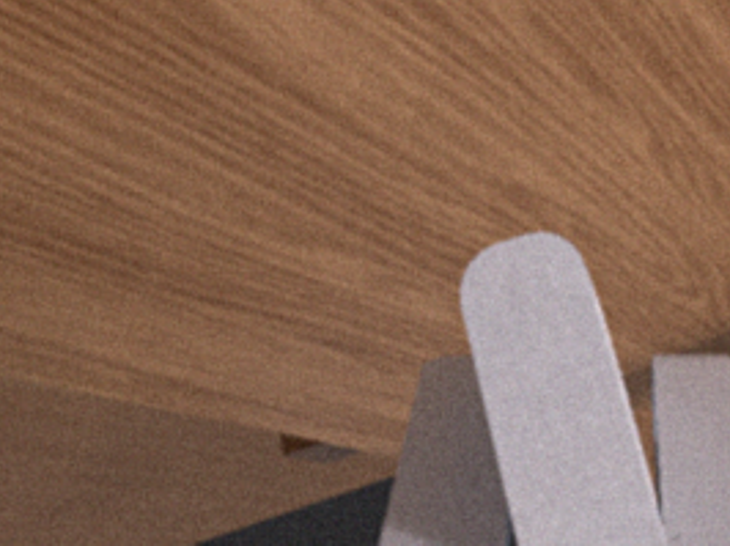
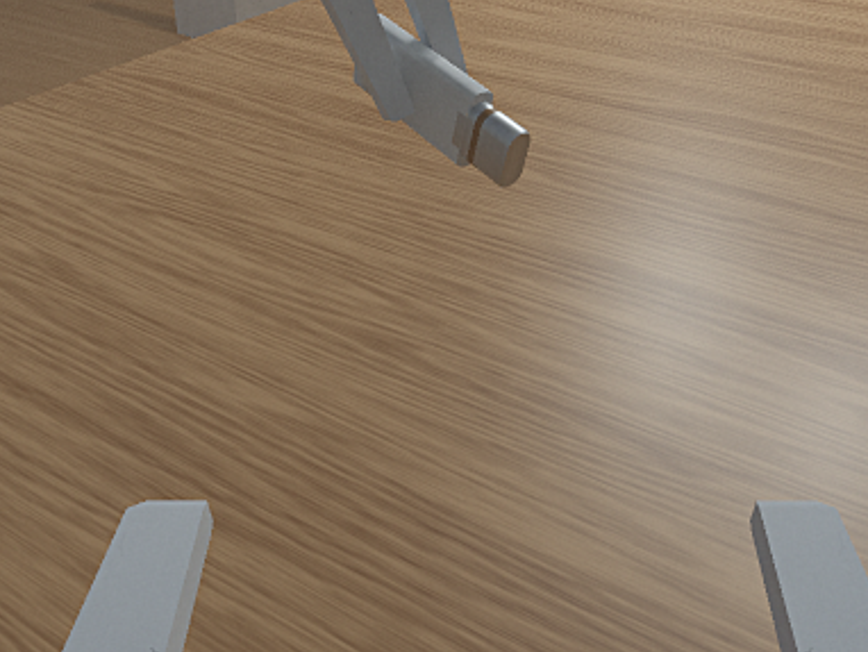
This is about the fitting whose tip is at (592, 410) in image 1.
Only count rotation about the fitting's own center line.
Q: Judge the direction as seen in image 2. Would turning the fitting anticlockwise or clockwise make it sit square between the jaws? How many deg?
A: Anticlockwise, 16.8°
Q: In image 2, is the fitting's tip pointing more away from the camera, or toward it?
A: Toward
